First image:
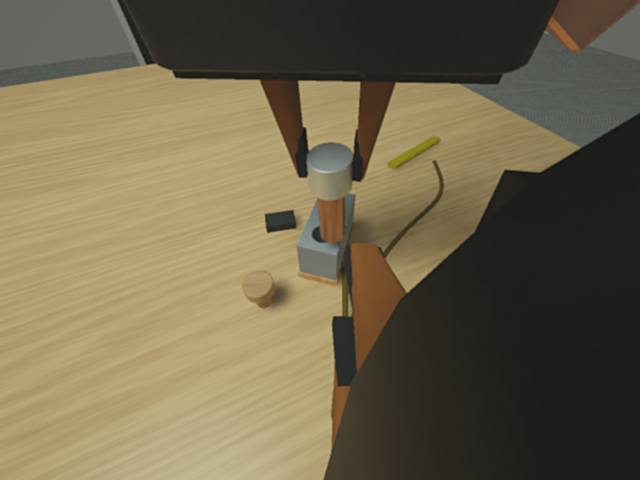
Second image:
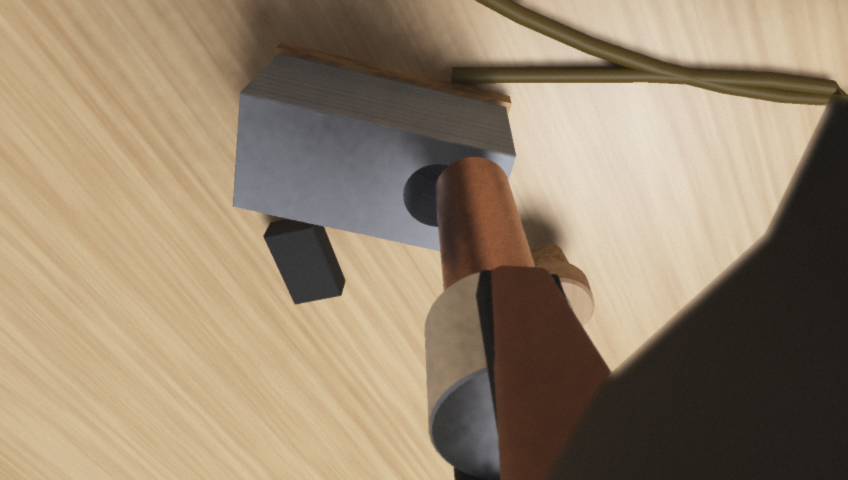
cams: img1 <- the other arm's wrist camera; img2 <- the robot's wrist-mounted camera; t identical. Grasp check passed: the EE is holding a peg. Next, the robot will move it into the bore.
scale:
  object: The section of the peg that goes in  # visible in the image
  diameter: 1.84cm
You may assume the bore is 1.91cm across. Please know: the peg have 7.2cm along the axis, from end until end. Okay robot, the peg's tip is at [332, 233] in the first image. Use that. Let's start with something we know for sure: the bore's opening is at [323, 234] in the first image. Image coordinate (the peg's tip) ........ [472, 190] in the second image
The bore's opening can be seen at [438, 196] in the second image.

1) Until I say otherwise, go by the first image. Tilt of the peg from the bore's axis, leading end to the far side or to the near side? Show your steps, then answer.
If it were straight, the peg would be seen about 40° from end-on
It's seen about 36° from end-on
Its rear end leans 40 - 36 = 4° to the near side, so its leading end points to the far side
Answer: Far side
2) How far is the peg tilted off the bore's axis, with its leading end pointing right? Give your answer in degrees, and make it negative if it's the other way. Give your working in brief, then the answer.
Leading end at [332, 233]
50 mm back along its center line: [330, 185]
If it were straight, that would be at [333, 181]
The difference has a component of 3.2 px left
At about 1.6 px/mm, that's 3.2 / 1.6 = 2.0 mm
Its rear end leans asin(2.0 / 50) = 2° that way, so its leading end points right
Answer: 2
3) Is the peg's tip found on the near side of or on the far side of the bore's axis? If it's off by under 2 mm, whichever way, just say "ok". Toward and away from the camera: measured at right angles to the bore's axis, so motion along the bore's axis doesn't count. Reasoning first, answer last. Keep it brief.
The first image: leading end at [332, 233], bore at [323, 234]
The second image: leading end at [472, 190], bore at [438, 196]
Let g be the gap along the axis, d the offset away from the first image's camera, and s the offset to the right in the first image
s ≈ 7.5 mm
In the first image it looks 0.7 mm out along the axis: 0.64 g + 0.76 d - 0.02 s = 0.7
In the second image it looks 8.4 mm across the axis (right is positive): -1.0 d - 0.09 s = 8.4
Solving: g = 12.1 mm, d = -9.1 mm
Answer: Near side
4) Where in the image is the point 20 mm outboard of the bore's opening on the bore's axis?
[322, 217]
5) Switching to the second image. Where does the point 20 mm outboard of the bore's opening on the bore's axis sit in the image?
[435, 233]
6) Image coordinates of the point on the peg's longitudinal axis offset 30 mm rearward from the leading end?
[485, 260]
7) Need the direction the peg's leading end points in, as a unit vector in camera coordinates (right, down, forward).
[-0.03, -0.55, 0.84]
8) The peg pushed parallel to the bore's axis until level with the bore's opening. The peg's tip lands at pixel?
[471, 170]
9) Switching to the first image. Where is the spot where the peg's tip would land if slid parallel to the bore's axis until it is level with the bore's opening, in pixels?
[332, 242]
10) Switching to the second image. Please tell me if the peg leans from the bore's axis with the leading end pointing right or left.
Left
